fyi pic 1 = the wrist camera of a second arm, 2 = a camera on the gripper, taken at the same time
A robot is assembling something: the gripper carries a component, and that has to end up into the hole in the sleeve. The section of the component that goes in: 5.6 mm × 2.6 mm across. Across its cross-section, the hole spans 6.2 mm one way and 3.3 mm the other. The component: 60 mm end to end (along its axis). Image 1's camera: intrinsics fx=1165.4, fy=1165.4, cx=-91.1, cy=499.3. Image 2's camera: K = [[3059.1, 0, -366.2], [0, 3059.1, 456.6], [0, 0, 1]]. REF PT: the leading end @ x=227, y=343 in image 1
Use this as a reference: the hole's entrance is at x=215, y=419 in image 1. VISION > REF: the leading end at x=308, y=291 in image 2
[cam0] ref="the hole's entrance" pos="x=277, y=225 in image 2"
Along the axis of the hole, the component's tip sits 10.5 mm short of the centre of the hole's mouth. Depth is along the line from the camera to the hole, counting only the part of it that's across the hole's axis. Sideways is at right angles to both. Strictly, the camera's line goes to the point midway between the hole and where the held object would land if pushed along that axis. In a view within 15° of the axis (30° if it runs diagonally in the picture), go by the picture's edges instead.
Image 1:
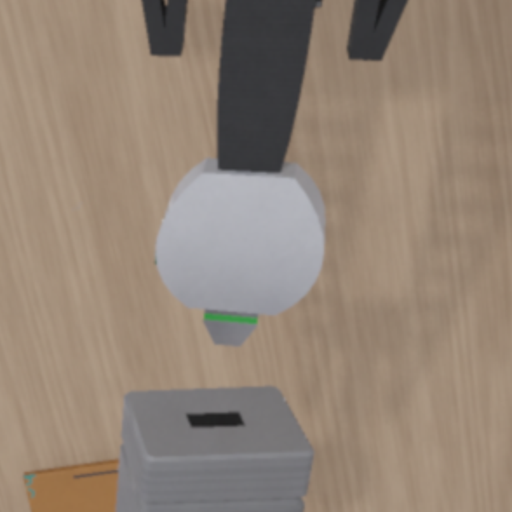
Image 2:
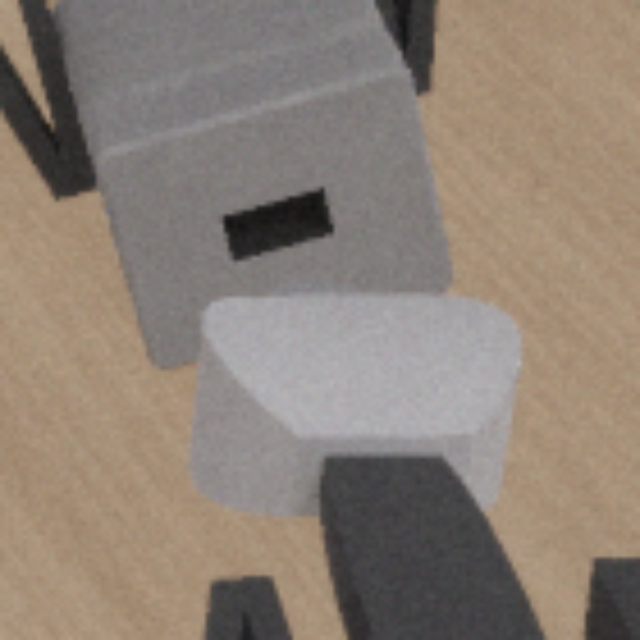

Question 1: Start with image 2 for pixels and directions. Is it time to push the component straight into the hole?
Not yet. Roll the component 18° counterclockwise, as seen from its tail end. Shift the component 1 mm to the far side. Then guide it straight in.
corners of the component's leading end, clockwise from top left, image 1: x=215, y=339, x=241, y=341, x=240, y=346, x=214, y=344
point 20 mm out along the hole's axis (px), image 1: x=235, y=257
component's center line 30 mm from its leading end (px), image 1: x=263, y=60
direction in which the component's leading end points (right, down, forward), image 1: [0.04, 0.83, 0.56]
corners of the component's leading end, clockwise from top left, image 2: x=284, y=281, x=333, y=281, x=331, y=301, x=282, y=302
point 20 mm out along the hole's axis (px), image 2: x=345, y=396
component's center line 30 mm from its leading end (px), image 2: x=426, y=591
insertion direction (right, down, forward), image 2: [0.00, -0.53, 0.85]
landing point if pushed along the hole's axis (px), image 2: x=274, y=206
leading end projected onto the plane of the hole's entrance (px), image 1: x=217, y=425
